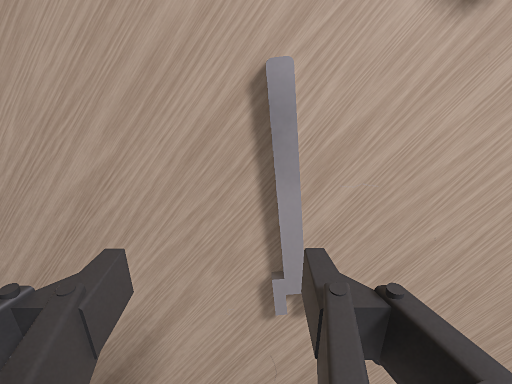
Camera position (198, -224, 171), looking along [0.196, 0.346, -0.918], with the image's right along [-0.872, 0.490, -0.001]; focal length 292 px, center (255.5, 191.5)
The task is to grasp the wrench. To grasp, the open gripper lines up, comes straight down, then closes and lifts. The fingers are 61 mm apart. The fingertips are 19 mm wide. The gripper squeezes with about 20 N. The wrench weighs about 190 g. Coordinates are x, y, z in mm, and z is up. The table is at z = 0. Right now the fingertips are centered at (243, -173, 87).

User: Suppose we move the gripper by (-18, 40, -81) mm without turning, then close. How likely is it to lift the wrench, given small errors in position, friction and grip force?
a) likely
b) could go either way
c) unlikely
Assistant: b

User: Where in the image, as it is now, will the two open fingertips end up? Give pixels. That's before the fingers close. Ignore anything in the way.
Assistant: (241, 222) and (336, 222)
